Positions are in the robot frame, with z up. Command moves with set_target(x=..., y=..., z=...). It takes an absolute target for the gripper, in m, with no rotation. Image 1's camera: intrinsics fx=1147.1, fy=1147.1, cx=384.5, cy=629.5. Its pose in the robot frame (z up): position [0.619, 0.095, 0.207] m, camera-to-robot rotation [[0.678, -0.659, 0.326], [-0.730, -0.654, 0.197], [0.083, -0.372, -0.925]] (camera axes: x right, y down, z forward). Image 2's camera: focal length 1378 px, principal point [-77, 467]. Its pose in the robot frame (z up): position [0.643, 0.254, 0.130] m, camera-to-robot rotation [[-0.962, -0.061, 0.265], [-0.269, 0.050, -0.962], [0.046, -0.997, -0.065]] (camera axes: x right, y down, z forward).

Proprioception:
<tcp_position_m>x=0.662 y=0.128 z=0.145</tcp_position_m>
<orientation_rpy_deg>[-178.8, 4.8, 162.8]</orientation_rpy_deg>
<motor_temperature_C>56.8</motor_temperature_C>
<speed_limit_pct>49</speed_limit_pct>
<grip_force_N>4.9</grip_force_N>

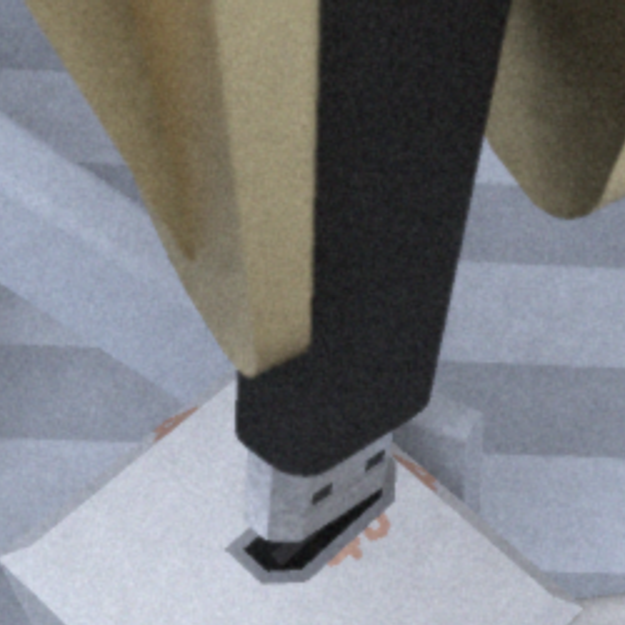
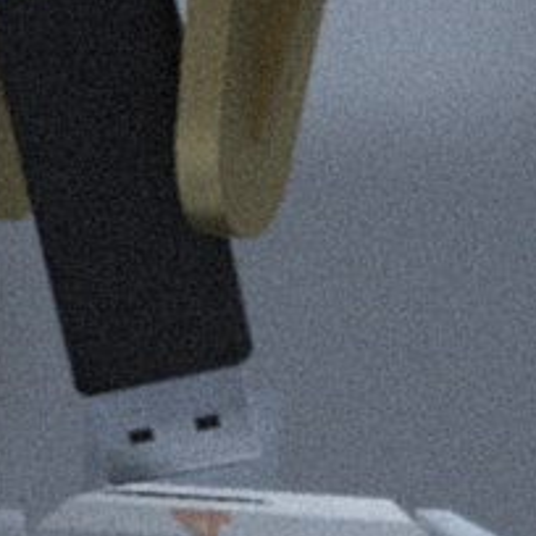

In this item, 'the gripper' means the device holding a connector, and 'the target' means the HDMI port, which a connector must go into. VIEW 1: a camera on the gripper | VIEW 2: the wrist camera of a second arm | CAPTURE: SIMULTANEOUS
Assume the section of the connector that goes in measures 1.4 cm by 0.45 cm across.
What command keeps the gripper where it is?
set_target(x=0.662, y=0.128, z=0.145)

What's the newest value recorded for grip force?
4.9 N

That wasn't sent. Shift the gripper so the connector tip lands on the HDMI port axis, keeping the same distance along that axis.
set_target(x=0.662, y=0.128, z=0.145)
